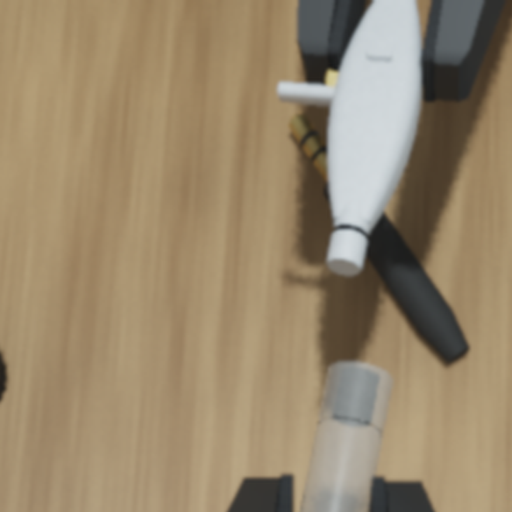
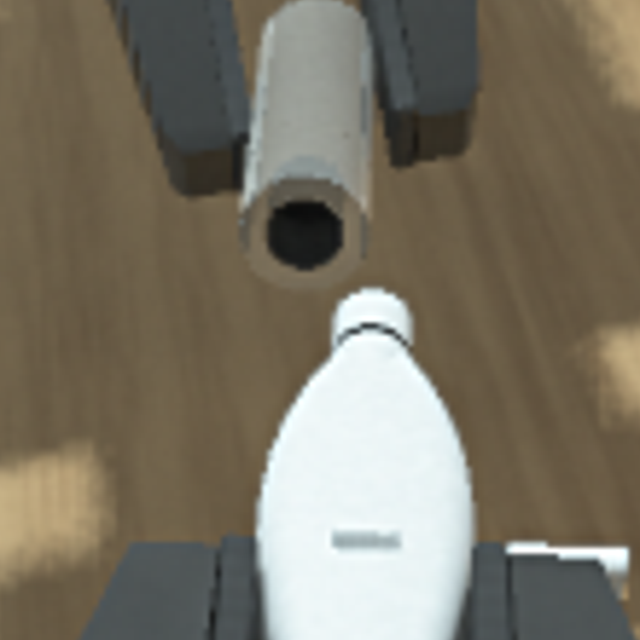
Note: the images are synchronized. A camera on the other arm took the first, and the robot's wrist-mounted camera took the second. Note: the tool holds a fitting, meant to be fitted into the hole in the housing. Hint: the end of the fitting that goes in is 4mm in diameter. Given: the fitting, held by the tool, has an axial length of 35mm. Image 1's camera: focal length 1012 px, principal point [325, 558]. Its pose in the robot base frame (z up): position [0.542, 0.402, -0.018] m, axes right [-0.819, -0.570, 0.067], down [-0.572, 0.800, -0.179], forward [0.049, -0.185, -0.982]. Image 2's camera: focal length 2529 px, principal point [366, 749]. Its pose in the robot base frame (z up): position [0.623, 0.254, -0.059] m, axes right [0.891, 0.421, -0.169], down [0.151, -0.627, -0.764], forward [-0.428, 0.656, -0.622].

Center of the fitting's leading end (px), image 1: [343, 267]
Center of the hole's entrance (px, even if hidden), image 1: [360, 375]
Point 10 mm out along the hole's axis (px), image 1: [376, 293]
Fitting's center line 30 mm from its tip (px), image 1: [390, 37]
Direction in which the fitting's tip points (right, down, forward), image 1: [-0.19, 0.96, -0.20]
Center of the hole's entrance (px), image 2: [304, 234]
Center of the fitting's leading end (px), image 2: [372, 322]
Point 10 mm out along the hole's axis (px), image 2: [297, 326]
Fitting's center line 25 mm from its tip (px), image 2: [363, 613]
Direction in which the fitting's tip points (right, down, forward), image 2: [0.02, -0.64, 0.76]
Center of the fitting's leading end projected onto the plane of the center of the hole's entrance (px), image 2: [376, 212]
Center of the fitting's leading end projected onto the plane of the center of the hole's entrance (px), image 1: [323, 365]
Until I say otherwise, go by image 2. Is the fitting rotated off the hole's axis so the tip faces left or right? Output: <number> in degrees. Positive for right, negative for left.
0
